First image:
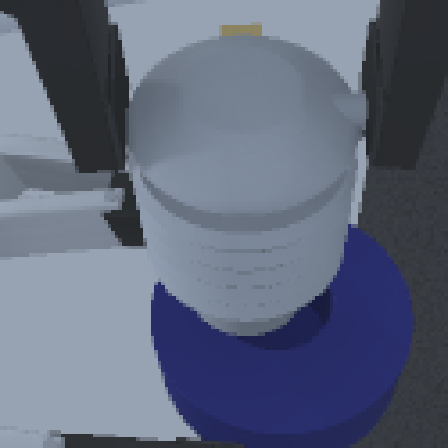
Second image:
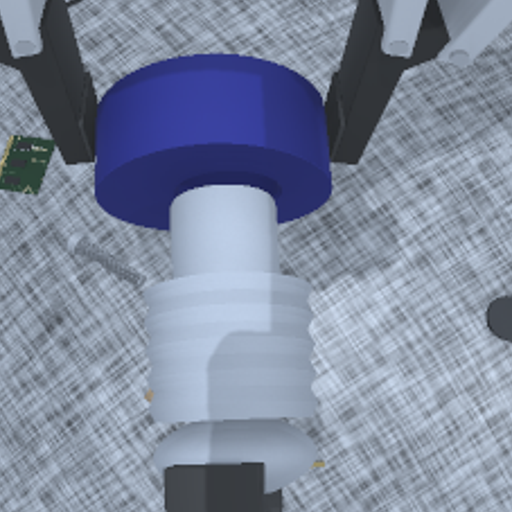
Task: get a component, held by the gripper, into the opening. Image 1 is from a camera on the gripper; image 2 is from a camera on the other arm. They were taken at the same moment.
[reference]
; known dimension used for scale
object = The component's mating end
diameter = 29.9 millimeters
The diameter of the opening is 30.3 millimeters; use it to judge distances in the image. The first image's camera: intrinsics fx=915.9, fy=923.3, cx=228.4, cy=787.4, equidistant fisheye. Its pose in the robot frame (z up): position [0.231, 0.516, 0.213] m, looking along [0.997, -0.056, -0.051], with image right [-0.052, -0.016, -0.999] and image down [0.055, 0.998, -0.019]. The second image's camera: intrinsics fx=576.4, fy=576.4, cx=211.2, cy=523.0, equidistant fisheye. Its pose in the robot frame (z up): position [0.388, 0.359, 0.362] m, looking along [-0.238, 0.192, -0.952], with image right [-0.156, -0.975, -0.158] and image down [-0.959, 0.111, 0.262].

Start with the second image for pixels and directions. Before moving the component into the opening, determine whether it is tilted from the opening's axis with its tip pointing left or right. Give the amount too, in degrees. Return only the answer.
left, 1°

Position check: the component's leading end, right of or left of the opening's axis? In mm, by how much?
left, 1.7 mm

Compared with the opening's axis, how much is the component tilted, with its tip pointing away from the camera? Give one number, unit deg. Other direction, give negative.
-1

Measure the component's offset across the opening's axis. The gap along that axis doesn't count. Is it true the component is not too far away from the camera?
Yes

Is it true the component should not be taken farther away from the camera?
No
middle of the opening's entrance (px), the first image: [276, 297]
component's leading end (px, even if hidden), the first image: [246, 289]
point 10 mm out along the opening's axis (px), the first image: [276, 280]
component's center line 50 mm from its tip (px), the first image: [244, 183]
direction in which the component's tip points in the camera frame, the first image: [0.03, -0.04, 1.00]
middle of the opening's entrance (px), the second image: [227, 192]
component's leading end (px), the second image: [222, 203]
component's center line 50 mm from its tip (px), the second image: [231, 373]
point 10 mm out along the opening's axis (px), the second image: [229, 222]
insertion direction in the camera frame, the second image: [-0.03, -0.99, -0.17]
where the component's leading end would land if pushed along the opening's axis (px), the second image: [221, 183]
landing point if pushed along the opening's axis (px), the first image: [247, 300]
